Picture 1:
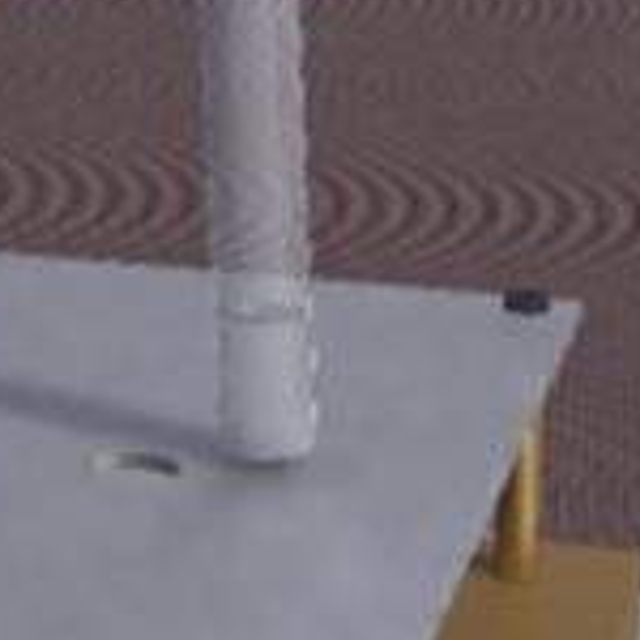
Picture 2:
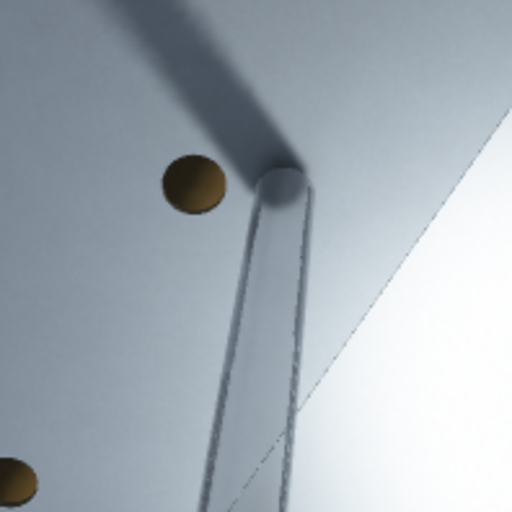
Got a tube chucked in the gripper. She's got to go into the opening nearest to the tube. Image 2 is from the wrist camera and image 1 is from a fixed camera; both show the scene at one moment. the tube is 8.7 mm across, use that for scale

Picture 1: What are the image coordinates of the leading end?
(268, 442)
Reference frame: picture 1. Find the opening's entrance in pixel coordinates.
(128, 467)
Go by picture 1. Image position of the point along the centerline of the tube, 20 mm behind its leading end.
(259, 231)
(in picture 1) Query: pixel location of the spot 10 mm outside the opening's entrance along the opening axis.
(131, 359)
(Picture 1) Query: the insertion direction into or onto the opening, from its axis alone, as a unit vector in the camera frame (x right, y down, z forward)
[-0.03, 0.99, 0.10]
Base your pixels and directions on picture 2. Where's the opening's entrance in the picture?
(194, 184)
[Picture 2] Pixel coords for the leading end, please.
(284, 195)
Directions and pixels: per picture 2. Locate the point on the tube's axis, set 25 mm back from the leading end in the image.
(273, 282)
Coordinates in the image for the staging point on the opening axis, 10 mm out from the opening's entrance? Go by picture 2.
(192, 212)
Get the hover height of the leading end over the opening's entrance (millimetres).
1.8 mm
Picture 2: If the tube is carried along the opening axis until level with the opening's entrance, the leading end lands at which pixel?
(284, 190)
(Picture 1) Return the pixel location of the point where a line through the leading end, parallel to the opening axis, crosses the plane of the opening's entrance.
(267, 461)
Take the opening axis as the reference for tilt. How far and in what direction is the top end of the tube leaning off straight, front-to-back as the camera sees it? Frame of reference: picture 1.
5° toward the camera
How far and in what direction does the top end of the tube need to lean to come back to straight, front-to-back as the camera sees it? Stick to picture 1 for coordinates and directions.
5° away from the camera
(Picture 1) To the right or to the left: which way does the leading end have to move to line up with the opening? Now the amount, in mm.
Left, 12.5 mm
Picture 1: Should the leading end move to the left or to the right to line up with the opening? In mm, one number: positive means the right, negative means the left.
-12.5
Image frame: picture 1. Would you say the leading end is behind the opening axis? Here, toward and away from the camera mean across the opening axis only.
Yes
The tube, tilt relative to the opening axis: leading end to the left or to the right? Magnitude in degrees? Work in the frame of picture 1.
Right, 4°
